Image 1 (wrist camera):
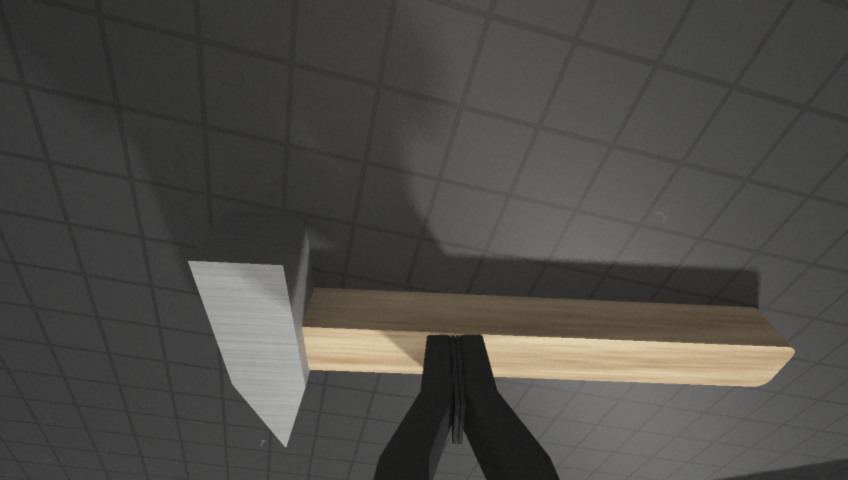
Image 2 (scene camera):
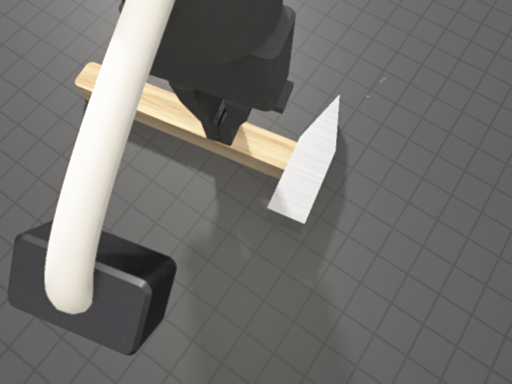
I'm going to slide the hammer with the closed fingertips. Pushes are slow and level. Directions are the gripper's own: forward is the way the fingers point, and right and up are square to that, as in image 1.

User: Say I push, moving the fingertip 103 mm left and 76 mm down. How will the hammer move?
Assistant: It slides, and turns clockwise by about 15° (seen from above).
